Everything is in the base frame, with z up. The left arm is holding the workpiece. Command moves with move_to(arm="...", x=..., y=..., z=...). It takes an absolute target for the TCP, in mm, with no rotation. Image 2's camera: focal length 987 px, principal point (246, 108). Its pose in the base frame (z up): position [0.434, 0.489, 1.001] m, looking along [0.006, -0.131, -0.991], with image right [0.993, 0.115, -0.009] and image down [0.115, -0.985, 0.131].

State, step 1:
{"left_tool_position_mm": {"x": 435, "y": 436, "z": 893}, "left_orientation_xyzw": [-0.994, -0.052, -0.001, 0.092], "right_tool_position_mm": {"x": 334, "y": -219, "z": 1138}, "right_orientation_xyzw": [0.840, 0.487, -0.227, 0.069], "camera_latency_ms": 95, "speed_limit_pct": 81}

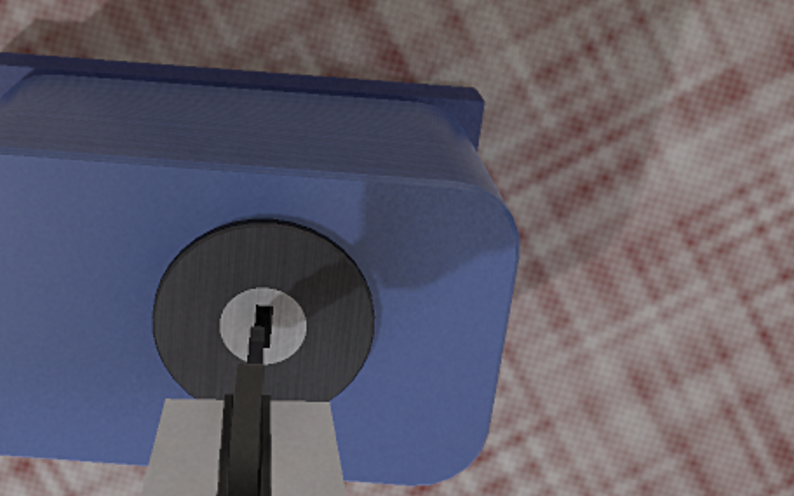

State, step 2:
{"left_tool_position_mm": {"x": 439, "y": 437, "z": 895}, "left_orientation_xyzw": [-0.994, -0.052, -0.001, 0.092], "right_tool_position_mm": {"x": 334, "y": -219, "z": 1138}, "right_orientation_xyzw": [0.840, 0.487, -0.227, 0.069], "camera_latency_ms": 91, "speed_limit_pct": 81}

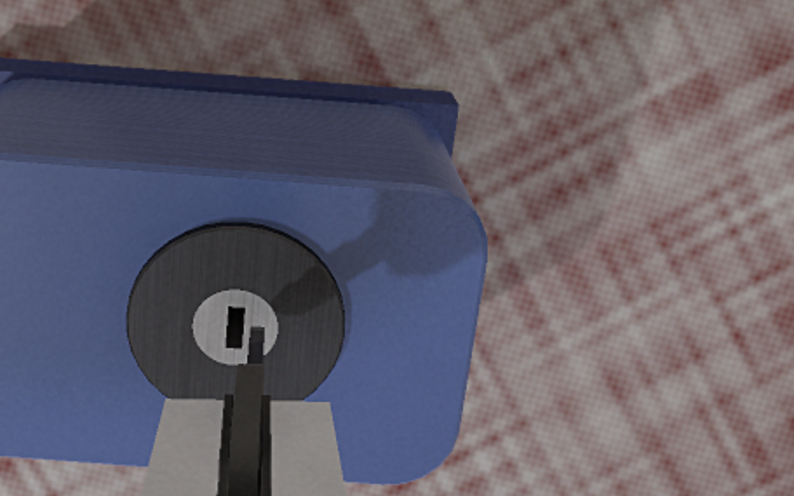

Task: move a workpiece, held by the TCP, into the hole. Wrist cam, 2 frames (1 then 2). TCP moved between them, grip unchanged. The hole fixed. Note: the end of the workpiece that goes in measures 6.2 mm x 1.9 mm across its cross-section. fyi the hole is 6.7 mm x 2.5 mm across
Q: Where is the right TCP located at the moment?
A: {"x": 334, "y": -219, "z": 1138}
